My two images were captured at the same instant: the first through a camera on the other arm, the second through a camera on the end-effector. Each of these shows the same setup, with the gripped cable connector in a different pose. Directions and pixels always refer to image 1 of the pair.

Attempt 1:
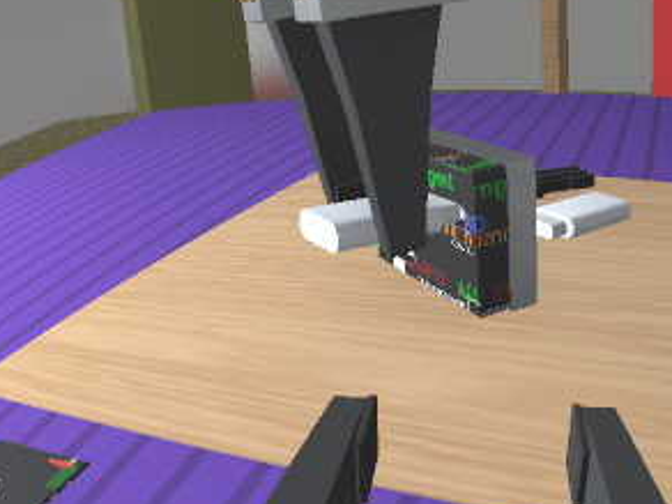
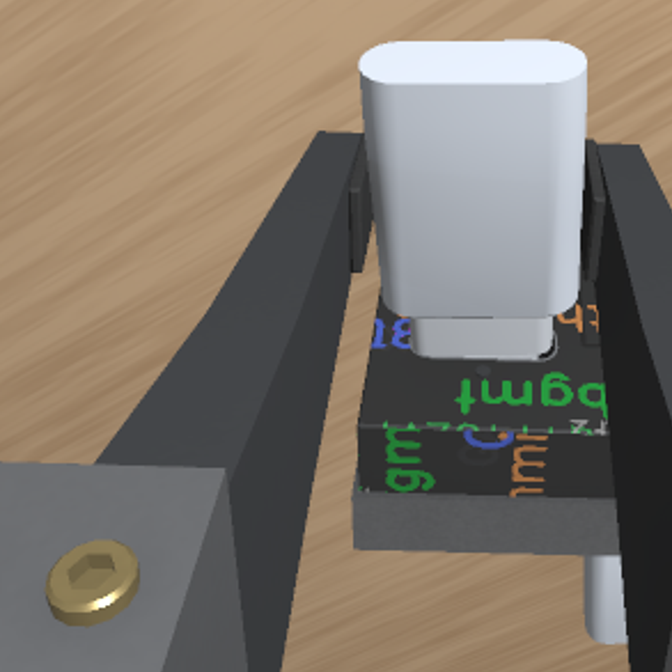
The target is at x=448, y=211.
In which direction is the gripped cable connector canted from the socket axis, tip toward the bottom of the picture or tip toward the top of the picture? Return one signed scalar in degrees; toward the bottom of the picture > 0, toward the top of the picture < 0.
3.4

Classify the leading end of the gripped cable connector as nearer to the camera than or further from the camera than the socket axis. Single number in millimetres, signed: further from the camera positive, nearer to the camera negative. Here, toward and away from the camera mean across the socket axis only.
-1.0

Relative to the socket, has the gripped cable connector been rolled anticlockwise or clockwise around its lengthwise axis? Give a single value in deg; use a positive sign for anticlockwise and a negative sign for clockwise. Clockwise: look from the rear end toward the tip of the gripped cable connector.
0.0

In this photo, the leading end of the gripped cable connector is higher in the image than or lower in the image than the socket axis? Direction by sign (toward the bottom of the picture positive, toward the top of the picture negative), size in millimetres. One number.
-1.8

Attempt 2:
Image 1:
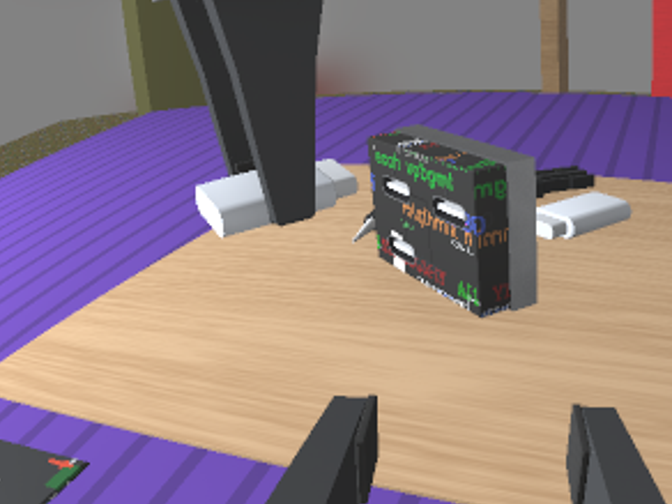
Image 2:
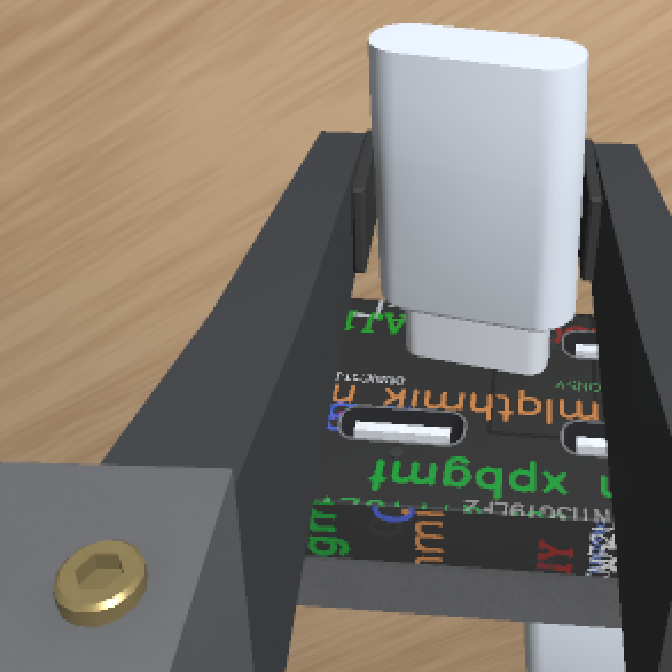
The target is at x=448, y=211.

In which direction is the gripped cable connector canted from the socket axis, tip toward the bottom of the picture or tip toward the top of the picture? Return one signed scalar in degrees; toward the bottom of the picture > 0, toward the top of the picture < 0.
-0.6

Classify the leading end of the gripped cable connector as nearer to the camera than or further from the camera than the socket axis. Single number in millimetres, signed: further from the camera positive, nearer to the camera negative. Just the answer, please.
6.7

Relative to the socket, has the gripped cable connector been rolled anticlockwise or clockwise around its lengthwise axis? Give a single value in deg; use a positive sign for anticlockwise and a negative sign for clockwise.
-11.1

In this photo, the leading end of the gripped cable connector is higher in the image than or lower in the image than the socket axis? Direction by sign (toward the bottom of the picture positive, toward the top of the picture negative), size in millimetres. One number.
-19.1

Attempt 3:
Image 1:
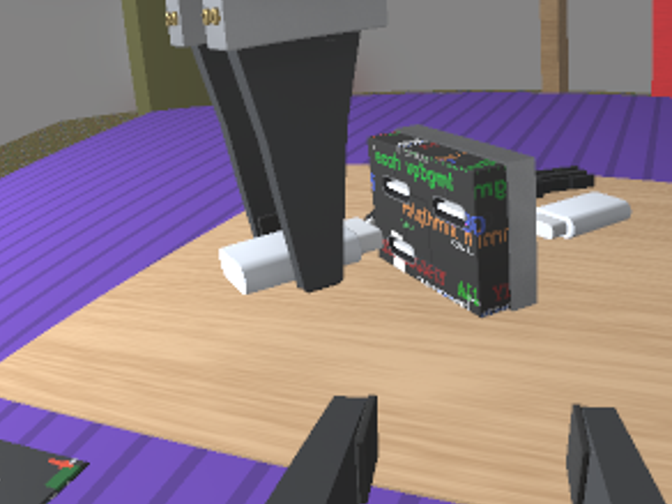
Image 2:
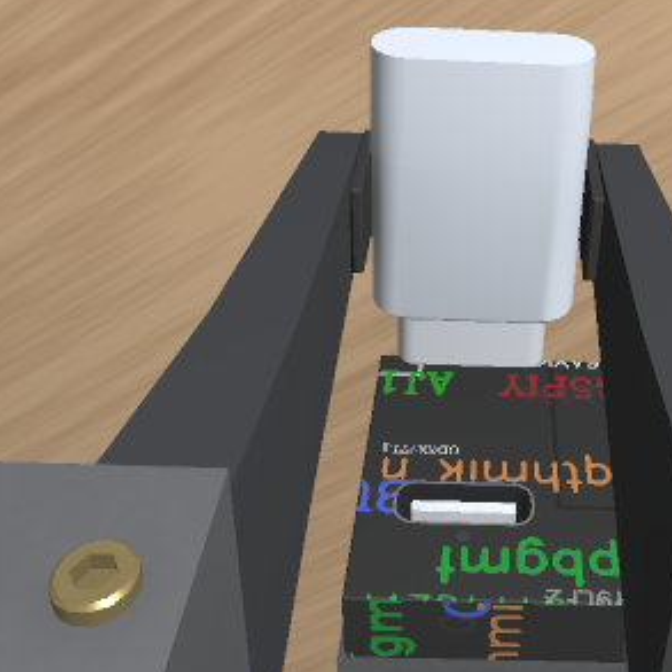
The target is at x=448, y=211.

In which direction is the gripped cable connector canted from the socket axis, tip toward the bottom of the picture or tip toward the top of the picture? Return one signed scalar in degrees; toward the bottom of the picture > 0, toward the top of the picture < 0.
0.0

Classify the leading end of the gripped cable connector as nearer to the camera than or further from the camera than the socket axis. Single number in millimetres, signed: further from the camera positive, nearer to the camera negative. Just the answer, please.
0.0

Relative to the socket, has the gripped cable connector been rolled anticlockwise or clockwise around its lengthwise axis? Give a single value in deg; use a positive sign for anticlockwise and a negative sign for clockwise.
0.0

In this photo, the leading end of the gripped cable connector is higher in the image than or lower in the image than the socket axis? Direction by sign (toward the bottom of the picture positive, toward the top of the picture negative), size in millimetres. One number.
0.0
